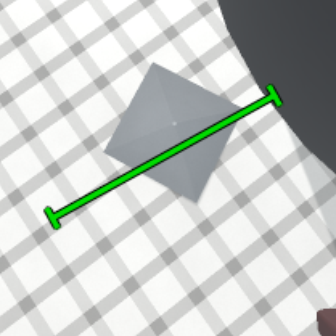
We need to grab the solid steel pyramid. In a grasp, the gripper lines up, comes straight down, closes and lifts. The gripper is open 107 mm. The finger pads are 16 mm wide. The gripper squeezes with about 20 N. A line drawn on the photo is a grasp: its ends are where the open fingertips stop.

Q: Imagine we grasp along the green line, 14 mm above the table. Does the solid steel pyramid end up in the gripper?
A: No.
